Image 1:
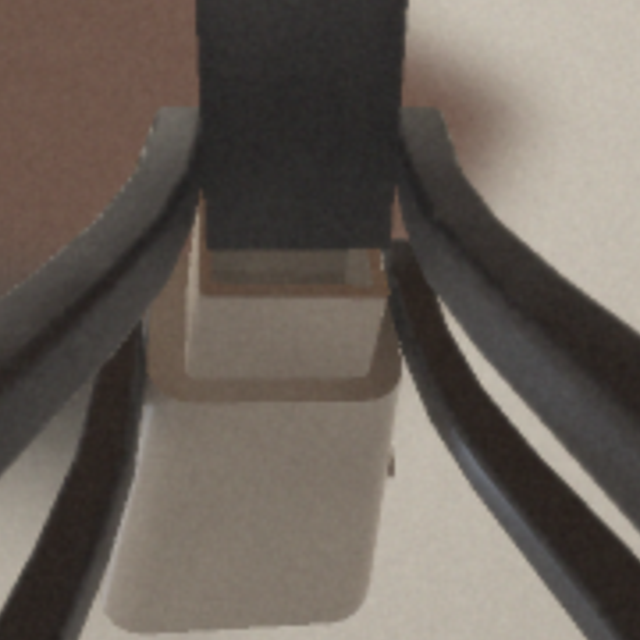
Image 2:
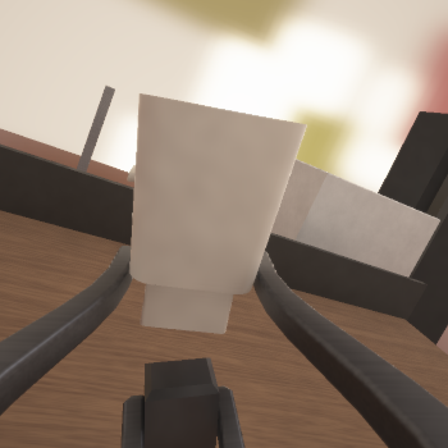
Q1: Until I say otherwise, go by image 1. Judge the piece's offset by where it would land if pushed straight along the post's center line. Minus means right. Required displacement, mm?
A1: -1.2 mm
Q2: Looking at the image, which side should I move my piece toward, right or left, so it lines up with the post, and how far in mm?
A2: Right, 1.2 mm
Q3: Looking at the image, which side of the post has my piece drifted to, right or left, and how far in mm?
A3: Left, 1.2 mm
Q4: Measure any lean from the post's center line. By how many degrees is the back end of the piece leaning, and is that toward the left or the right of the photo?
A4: 7.6°, toward the left.
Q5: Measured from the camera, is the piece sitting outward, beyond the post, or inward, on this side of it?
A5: Outward
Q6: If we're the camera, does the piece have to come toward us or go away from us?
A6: toward us
